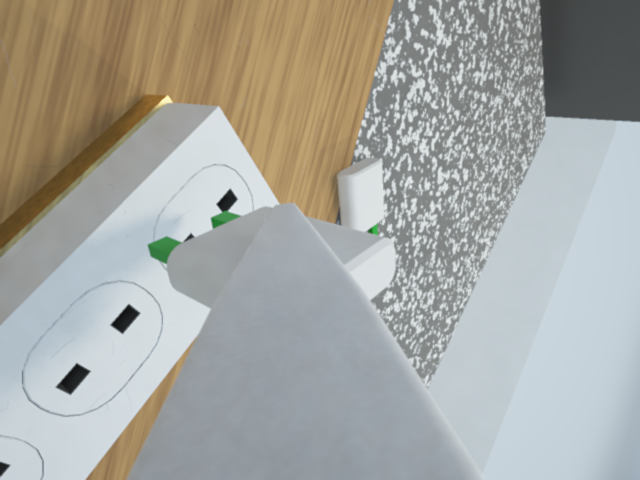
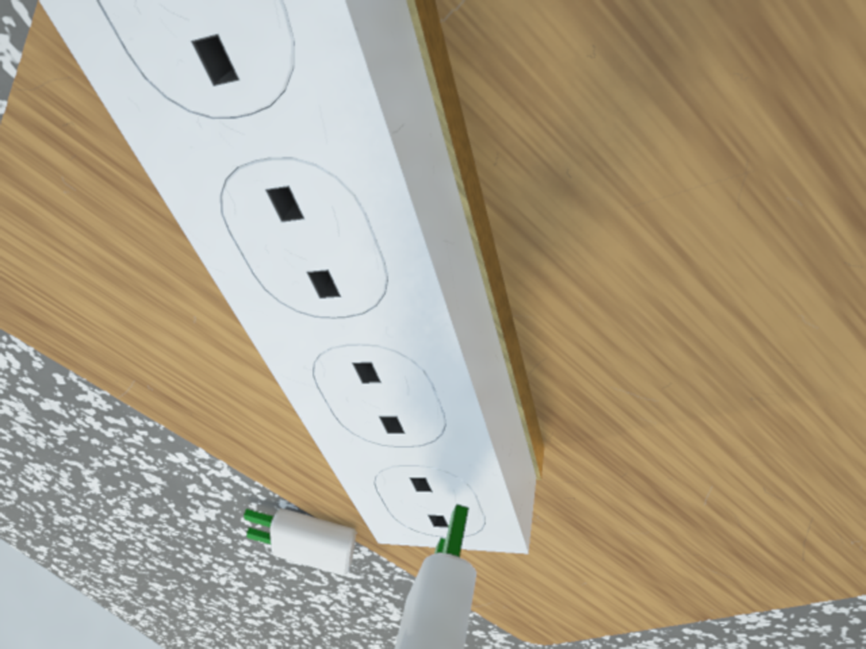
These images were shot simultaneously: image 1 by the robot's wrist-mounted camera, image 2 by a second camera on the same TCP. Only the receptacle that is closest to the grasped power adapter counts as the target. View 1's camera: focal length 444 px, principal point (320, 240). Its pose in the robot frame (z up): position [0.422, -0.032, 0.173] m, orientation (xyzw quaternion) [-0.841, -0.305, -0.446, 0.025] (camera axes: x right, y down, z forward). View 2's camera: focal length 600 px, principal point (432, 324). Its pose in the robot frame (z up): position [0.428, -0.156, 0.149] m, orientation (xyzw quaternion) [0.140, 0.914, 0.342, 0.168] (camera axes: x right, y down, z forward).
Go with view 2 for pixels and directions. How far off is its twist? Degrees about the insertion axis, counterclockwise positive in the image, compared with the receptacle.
-27

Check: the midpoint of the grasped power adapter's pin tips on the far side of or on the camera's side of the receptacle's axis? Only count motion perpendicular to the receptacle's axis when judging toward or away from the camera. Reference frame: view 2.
camera's side

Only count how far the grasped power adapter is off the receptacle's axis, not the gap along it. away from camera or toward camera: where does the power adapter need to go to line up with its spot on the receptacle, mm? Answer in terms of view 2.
away from camera, 15.5 mm
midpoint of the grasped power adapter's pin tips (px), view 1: (189, 232)
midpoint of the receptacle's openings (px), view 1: (208, 223)
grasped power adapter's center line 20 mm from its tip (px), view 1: (232, 247)
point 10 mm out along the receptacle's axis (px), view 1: (226, 229)
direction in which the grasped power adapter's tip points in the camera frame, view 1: [-0.77, -0.23, 0.60]
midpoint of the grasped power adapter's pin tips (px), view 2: (452, 526)
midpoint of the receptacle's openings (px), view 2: (430, 503)
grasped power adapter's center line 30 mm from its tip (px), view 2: (430, 630)
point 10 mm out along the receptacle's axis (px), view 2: (423, 531)
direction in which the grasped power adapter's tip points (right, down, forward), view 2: [0.21, -0.67, 0.71]
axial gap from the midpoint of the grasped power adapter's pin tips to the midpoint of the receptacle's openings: 14.2 mm
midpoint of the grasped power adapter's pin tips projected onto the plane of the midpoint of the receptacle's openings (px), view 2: (460, 485)
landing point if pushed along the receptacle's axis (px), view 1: (164, 222)

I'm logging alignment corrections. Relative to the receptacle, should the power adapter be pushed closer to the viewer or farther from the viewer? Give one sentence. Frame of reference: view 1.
It should be pushed farther from the viewer.

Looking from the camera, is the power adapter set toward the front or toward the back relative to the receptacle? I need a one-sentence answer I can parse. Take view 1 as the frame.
It is set toward the front.
